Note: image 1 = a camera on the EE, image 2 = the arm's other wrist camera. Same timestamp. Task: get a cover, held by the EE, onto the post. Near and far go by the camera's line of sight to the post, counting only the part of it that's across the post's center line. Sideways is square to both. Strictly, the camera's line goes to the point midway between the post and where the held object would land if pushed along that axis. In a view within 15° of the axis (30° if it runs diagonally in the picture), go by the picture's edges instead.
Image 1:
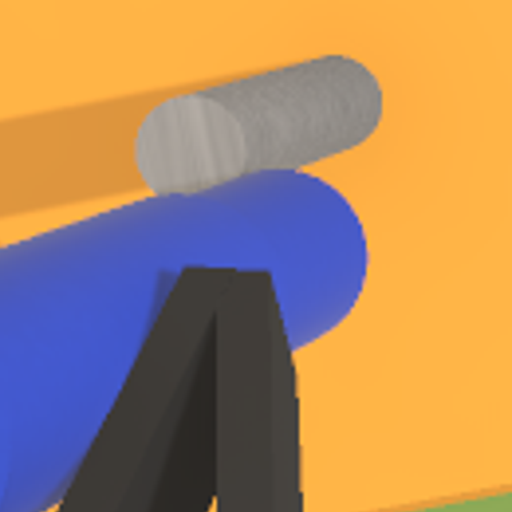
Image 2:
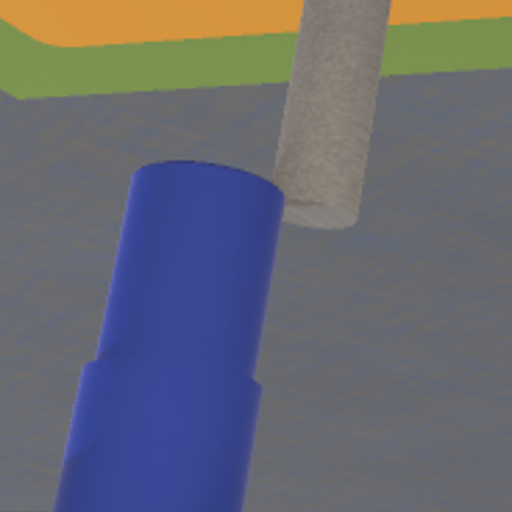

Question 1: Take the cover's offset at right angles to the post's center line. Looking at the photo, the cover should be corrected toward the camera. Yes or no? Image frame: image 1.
No
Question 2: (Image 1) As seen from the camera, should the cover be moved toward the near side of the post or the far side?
far
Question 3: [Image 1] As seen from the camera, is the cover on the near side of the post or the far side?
near
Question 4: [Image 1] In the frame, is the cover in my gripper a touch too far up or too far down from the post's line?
down
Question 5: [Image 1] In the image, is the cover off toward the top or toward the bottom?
Bottom
